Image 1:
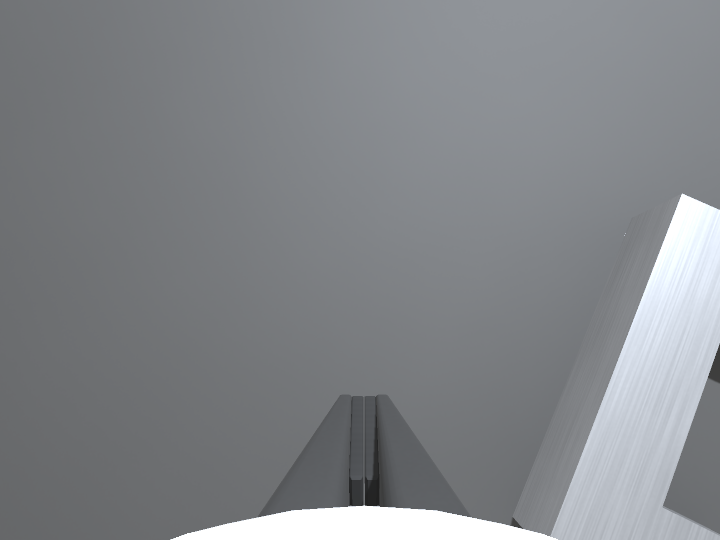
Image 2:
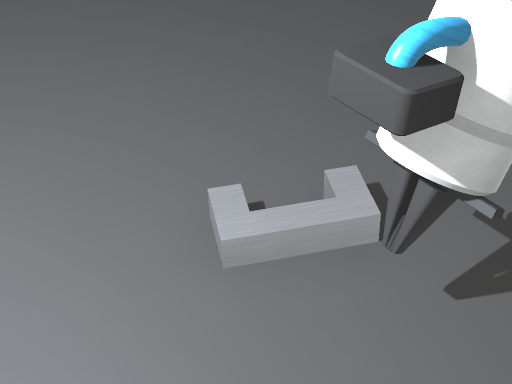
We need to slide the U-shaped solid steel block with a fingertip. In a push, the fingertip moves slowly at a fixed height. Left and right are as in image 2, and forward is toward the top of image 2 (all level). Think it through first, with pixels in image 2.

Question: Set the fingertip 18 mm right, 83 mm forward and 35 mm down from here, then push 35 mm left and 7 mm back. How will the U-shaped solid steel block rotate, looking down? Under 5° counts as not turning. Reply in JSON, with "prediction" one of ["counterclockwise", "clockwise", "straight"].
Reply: Center of mass: (294, 220)
Path: (398, 200) to (347, 209)
The line of the push goes through the center of mass.
That leaves almost no lever to turn it.
Answer: {"prediction": "straight"}
